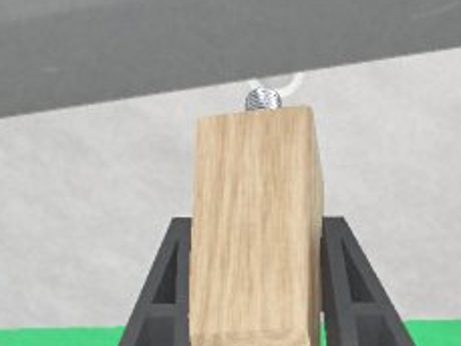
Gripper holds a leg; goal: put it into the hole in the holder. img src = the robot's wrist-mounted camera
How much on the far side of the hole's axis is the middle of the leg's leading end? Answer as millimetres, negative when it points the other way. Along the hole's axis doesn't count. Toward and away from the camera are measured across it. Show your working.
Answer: Tip at (263, 101), hole at (276, 76)
Gap along the axis ≈ 11.1 mm
Pushed straight in, it lands at (260, 70)
Its miss has a component of 8.4 px to the near side
Scale that way ≈ 3.55 px/mm
Offset = 8.4 / 3.55 = 2.4 mm
=> -2.4
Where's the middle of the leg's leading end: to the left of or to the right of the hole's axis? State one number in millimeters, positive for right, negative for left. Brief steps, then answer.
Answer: Tip at (263, 101), hole at (276, 76)
Gap along the axis ≈ 11.1 mm
Pushed straight in, it lands at (260, 70)
Its miss has a component of 14.5 px left
Scale that way ≈ 4.48 px/mm
Offset = 14.5 / 4.48 = 3.2 mm
=> -3.2
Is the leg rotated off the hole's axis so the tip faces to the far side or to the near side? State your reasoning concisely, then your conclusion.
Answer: If it were straight, the leg would be seen about 39° from end-on
It's seen about 37° from end-on
Its tail end leans 39 - 37 = 2° to the near side, so its tip points to the far side
=> far side
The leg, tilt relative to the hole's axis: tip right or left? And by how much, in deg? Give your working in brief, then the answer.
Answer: Tip at (263, 101)
50 mm back along its center line: (257, 276)
If it were straight, that would be at (278, 283)
The difference has a component of 19.6 px left
At about 5.8 px/mm, that's 19.6 / 5.8 = 3.4 mm
Its tail end leans asin(3.4 / 50) = 4° that way, so its tip points right
=> 4 deg right
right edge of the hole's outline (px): (295, 75)
